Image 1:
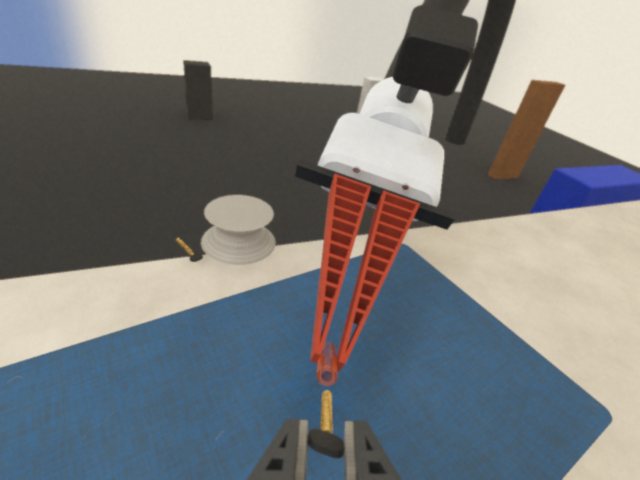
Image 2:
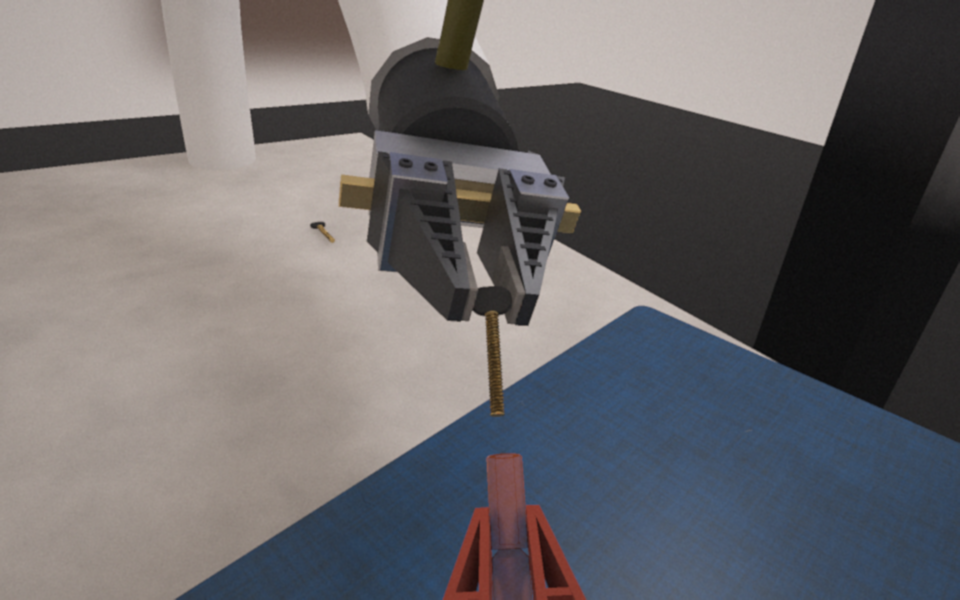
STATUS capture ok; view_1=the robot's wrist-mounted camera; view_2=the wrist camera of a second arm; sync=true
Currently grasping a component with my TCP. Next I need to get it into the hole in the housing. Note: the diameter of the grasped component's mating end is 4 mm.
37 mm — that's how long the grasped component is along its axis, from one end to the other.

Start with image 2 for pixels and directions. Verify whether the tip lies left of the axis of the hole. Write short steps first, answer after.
Tip at [497, 415], hole at [504, 456]
Gap along the axis ≈ 10.9 mm
Pushed straight in, it lands at [500, 458]
Its miss has a component of 4.2 px left
Scale that way ≈ 3.99 px/mm
Offset = 4.2 / 3.99 = 1.1 mm
=> Yes
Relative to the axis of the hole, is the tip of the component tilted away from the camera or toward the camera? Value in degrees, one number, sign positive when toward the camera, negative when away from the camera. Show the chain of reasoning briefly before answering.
Tip at [497, 415]
30 mm back along its center line: [491, 310]
If it were straight, that would be at [491, 310]
The difference has a component of 0.0 px toward the camera
At about 1.4 px/mm, that's 0.0 / 1.4 = 0.0 mm
Its tail end leans asin(0.0 / 30) = 0° that way
=> 0
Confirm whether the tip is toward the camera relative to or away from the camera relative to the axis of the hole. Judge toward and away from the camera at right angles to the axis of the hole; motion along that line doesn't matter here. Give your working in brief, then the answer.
Image 2: tip at [497, 415], hole at [504, 456]
Image 1: tip at [326, 395], hole at [327, 376]
Let g be the gap along the axis, d the offset away from image 2's camera, and s the offset to the right in image 2
s ≈ -1.1 mm
In image 2 it looks 10.3 mm out along the axis: 0.99 g - 0.16 d = 10.3
In image 1 it looks 6.9 mm out along the axis: 0.36 g + 0.89 d - 0.29 s = 6.9
Solving: g = 10.9 mm, d = 3.0 mm
=> Away
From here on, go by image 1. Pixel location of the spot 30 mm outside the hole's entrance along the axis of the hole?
[326, 410]
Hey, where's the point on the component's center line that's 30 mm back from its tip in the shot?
[326, 437]
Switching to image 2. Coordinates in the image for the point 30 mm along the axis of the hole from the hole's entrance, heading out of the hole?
[497, 342]
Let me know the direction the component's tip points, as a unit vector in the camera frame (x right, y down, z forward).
[0.04, 0.91, -0.41]
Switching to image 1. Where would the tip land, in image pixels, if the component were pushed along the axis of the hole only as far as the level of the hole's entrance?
[327, 383]
